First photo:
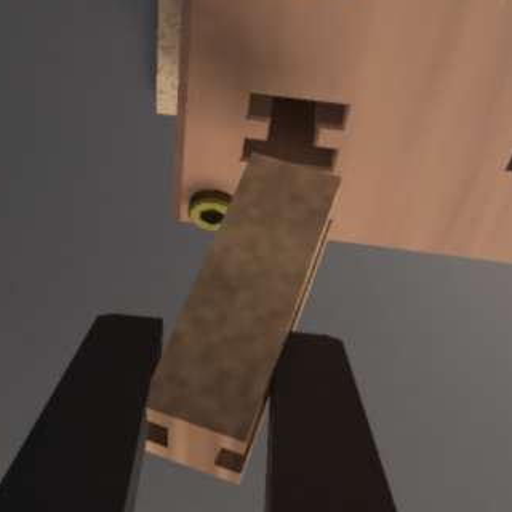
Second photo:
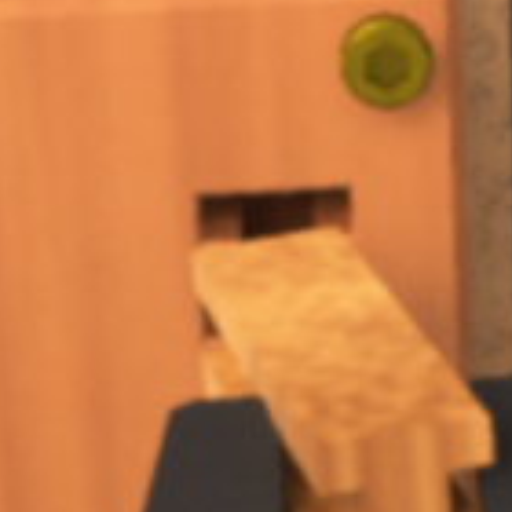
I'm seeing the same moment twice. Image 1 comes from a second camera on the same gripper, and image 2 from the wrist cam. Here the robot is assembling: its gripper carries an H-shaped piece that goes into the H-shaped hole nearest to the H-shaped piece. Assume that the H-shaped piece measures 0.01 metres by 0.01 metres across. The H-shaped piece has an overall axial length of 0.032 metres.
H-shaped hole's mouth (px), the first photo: [291, 134]
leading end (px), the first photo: [292, 194]
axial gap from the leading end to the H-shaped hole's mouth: 8.6 mm
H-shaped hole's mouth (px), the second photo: [278, 265]
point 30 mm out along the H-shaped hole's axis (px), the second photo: [286, 456]
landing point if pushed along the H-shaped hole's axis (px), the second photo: [269, 261]
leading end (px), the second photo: [270, 308]
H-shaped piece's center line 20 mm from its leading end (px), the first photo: [233, 340]
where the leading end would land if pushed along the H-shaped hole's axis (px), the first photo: [297, 137]
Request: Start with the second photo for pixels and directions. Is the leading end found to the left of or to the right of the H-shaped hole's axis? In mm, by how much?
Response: 0.7 mm left
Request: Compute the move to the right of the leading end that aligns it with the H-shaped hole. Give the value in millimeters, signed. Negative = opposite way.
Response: 0.7
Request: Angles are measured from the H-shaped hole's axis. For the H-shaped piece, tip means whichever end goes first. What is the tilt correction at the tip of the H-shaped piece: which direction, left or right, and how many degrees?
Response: Right, 13.0°
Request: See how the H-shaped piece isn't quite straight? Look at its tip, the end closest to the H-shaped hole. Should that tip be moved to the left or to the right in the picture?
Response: Right
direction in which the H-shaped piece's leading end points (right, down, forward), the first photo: [0.36, -0.77, 0.52]
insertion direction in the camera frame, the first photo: [0.14, -0.81, 0.56]
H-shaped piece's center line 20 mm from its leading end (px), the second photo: [350, 428]
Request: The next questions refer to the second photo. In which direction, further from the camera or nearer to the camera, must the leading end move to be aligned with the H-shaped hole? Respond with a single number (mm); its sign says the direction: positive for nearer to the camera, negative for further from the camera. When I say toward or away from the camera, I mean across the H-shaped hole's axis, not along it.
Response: -0.4
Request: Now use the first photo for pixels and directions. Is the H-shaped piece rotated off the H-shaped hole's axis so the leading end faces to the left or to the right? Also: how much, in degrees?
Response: 13.1° right
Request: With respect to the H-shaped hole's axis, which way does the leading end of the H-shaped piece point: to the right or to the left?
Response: right
